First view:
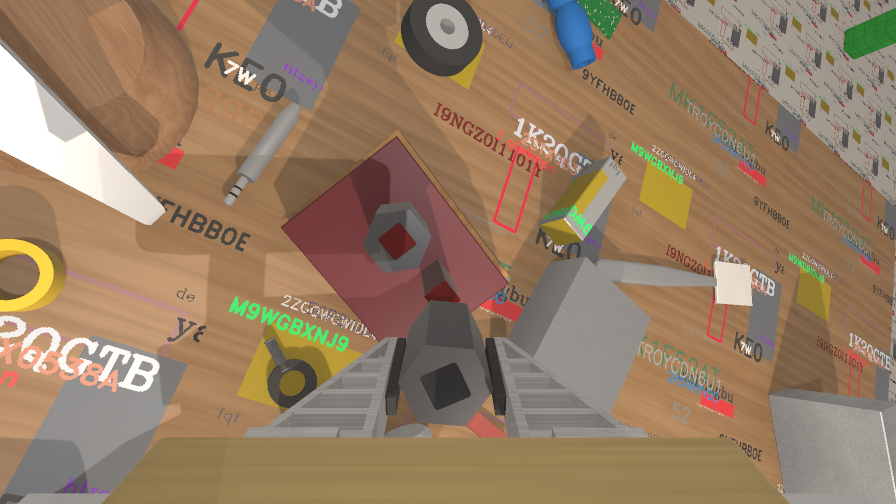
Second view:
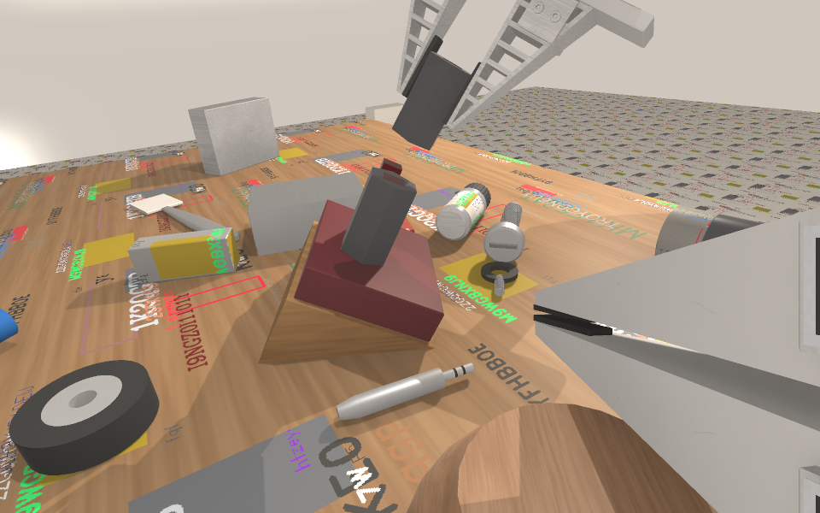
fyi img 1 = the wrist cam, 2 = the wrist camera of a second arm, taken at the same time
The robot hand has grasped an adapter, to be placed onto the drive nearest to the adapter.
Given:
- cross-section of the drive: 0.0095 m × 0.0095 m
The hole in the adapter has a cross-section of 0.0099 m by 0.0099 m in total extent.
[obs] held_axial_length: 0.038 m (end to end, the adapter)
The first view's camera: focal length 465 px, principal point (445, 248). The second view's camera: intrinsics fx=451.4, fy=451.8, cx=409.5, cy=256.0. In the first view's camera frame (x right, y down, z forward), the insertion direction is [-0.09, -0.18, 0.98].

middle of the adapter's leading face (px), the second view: (412, 138)
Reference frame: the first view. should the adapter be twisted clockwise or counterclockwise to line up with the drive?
counterclockwise
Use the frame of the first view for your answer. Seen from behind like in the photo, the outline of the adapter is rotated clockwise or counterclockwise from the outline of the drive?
clockwise
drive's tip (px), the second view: (392, 163)
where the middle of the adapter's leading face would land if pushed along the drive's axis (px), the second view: (401, 164)
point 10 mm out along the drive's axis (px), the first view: (445, 306)
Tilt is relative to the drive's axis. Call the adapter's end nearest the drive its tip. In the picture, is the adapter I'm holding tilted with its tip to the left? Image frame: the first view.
No
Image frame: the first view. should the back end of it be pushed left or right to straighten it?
right
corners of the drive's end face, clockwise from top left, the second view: (383, 157), (401, 165), (402, 170), (383, 162)
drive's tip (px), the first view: (442, 298)
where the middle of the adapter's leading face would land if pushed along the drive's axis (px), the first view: (442, 317)
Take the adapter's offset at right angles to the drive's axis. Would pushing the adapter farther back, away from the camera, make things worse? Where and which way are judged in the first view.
Yes
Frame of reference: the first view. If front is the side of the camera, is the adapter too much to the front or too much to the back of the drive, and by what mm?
Too much to the back, 7 mm.
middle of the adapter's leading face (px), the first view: (445, 331)
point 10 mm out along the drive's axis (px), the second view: (401, 144)
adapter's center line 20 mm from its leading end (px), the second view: (432, 99)
